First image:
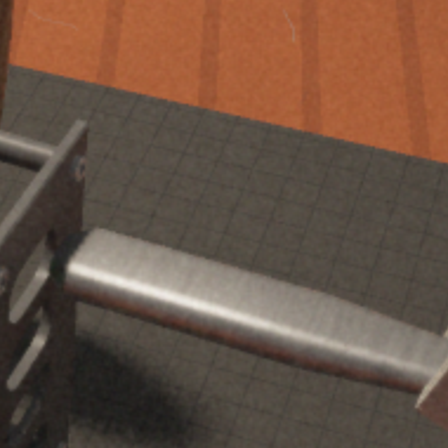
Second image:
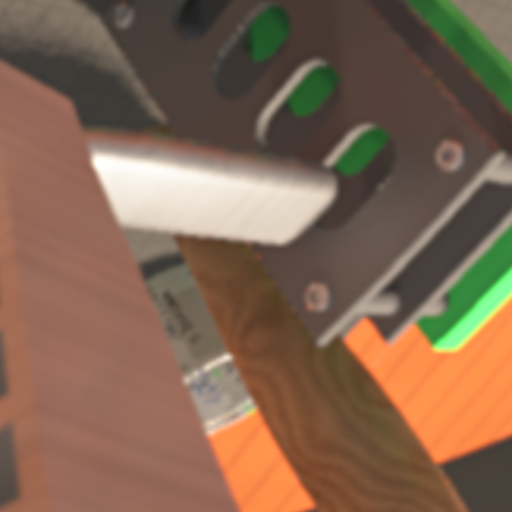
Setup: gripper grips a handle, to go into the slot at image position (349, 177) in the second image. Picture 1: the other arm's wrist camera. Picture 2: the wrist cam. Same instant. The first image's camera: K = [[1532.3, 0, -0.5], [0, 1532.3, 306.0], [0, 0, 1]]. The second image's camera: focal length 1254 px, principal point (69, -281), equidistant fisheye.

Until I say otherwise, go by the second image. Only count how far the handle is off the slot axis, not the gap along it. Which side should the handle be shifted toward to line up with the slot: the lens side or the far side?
the lens side
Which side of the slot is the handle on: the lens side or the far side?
the far side
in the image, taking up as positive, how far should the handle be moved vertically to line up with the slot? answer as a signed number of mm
+5 mm
